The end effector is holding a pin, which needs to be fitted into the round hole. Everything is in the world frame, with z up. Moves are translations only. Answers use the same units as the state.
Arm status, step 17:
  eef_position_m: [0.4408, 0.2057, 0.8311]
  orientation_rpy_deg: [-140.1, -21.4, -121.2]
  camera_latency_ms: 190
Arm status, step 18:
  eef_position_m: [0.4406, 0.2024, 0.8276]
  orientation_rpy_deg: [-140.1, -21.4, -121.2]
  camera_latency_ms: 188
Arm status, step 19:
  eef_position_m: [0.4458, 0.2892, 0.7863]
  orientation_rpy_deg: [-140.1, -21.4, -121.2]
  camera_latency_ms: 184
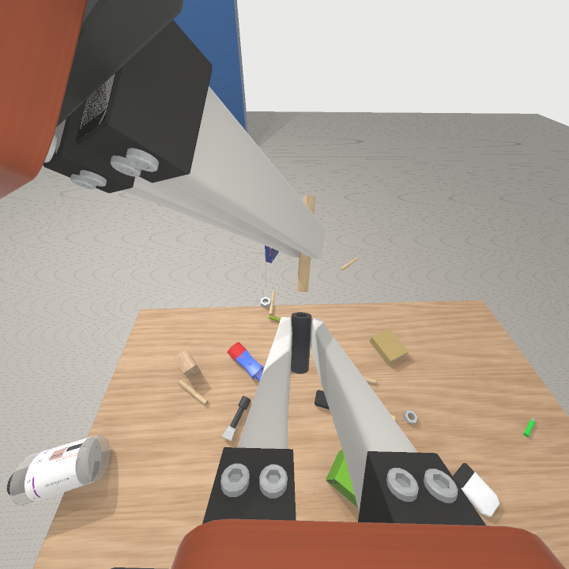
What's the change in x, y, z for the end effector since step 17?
[0.0050, 0.0835, -0.0448]
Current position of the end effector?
[0.4458, 0.2892, 0.7863]
